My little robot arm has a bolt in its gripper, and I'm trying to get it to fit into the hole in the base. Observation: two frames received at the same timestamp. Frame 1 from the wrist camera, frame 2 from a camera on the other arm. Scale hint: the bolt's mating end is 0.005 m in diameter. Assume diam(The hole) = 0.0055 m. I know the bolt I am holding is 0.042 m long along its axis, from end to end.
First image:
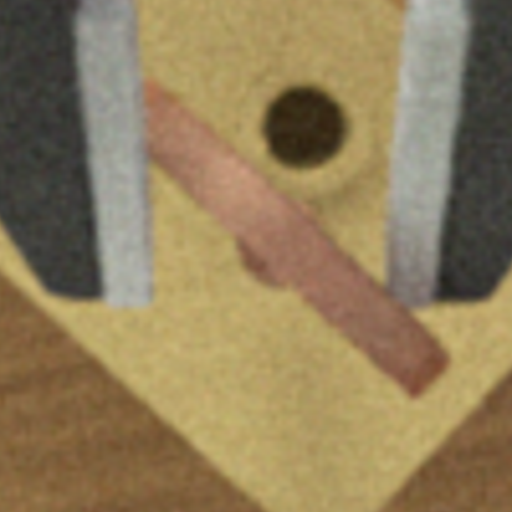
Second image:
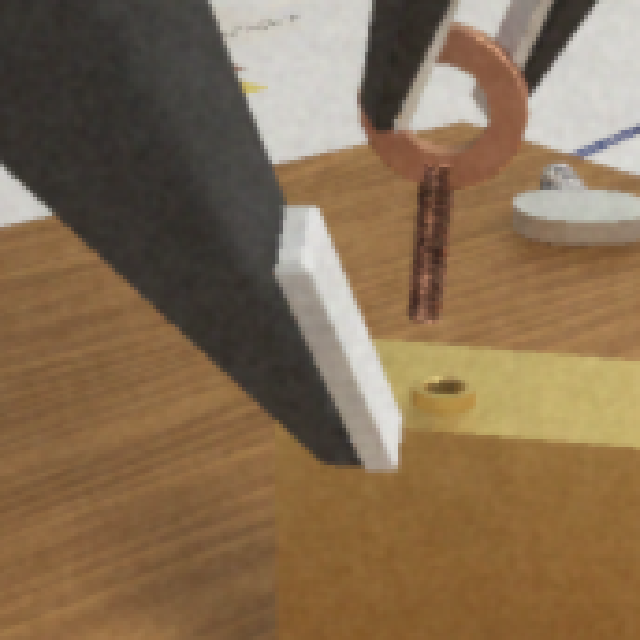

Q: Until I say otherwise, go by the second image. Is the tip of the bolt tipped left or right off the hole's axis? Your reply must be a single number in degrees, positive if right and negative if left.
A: -4
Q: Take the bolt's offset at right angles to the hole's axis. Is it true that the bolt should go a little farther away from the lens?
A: No
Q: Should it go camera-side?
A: Yes.
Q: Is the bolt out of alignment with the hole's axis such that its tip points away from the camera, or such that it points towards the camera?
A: away
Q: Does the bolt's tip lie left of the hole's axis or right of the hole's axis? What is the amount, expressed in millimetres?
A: left, 2.9 mm
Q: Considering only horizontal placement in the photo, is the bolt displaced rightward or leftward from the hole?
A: It's displaced leftward.
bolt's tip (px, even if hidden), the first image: [279, 250]
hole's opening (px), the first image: [304, 129]
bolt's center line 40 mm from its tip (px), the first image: [279, 233]
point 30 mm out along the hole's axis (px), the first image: [310, 152]
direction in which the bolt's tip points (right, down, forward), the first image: [0.01, -0.02, 1.00]
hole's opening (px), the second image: [444, 385]
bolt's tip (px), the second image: [424, 317]
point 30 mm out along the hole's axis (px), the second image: [449, 175]
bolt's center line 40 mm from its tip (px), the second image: [450, 38]
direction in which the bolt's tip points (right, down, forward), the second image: [-0.17, 0.85, 0.50]
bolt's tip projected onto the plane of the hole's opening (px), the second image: [423, 365]
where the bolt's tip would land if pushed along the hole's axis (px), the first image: [279, 241]
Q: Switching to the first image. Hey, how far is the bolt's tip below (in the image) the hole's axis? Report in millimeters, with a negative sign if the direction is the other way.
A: +7.3
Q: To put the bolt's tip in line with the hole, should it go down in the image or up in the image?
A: up
